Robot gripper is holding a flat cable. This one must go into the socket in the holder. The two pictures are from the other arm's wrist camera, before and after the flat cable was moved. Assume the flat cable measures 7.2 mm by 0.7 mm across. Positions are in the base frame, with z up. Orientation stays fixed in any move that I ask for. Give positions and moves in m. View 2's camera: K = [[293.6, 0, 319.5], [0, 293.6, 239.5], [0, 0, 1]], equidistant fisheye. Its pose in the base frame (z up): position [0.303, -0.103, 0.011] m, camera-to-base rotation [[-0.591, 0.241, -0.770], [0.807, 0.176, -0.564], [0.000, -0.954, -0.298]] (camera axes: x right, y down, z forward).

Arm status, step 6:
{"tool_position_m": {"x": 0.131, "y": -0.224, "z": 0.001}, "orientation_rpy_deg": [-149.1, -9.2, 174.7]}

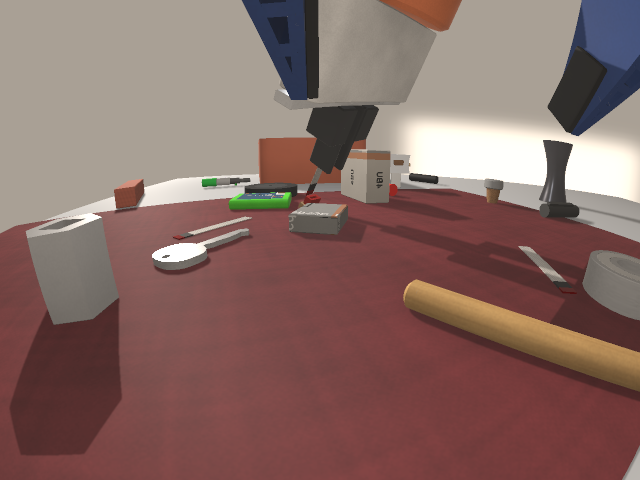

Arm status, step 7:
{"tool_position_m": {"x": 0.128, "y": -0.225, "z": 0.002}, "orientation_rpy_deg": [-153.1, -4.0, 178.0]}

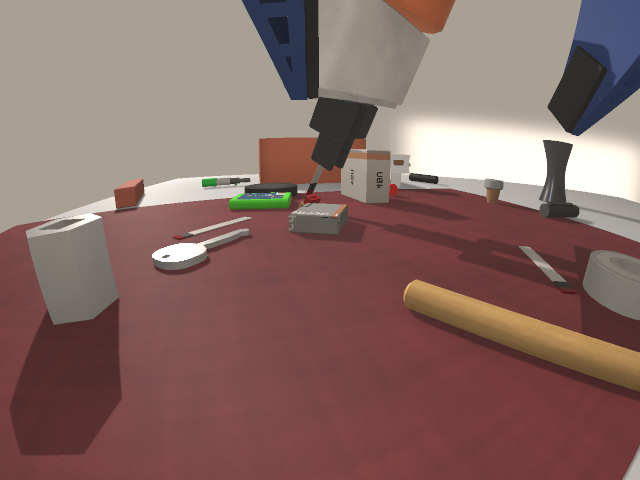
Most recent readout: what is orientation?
[-153.1, -4.0, 178.0]

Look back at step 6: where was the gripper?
{"x": 0.131, "y": -0.224, "z": 0.001}

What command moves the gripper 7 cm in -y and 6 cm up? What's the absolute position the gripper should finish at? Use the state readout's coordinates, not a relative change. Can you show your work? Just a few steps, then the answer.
Now at {"x": 0.128, "y": -0.225, "z": 0.002}
Move by {"x": 0.000, "y": -0.070, "z": 0.060}
x: 0.128 + 0.000 = 0.128
y: -0.225 - 0.070 = -0.295
z: 0.002 + 0.060 = 0.062
Answer: {"x": 0.128, "y": -0.295, "z": 0.062}
